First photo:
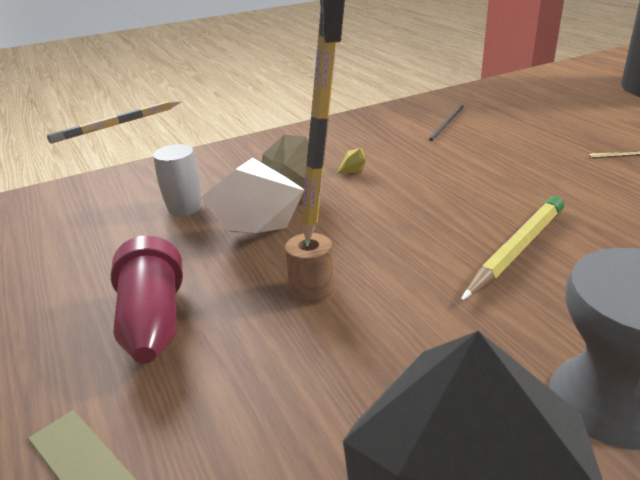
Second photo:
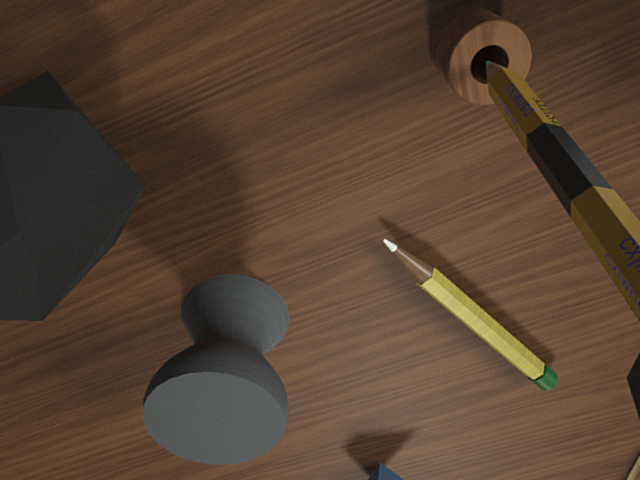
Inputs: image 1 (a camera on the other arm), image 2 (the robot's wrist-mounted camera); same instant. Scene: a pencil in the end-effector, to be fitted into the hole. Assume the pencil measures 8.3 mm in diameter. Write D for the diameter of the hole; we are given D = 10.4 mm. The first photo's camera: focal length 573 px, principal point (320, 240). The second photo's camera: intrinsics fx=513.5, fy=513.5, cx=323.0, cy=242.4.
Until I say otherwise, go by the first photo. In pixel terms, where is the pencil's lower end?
(307, 245)

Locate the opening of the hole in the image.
(308, 244)

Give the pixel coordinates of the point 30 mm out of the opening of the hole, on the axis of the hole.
(304, 189)

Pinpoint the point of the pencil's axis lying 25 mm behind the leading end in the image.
(311, 198)

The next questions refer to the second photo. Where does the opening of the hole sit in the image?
(489, 64)

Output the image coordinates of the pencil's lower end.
(487, 62)

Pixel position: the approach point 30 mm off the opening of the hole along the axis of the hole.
(527, 97)

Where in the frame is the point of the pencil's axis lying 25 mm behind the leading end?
(518, 104)

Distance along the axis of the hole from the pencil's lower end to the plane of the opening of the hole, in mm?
0 mm

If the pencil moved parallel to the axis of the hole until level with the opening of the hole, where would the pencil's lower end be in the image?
(487, 62)

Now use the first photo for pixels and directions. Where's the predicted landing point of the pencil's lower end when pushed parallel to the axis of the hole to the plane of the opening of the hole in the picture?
(307, 245)

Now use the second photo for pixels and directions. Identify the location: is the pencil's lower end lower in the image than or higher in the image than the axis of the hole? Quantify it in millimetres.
1 mm higher

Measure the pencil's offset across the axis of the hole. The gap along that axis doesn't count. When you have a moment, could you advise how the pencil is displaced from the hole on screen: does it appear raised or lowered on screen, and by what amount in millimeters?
Raised, 1 mm

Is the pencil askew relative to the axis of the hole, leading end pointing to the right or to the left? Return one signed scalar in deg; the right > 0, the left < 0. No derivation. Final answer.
-2

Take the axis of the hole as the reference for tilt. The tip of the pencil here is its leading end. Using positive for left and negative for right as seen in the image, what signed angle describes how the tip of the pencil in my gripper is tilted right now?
2°

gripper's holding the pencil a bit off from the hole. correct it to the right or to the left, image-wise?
to the right

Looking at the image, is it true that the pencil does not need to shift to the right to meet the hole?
No

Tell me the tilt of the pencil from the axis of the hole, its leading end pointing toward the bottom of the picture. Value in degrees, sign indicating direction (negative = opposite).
-9

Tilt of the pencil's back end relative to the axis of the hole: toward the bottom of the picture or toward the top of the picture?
Down

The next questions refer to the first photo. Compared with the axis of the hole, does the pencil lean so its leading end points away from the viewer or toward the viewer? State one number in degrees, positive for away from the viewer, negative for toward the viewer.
-2
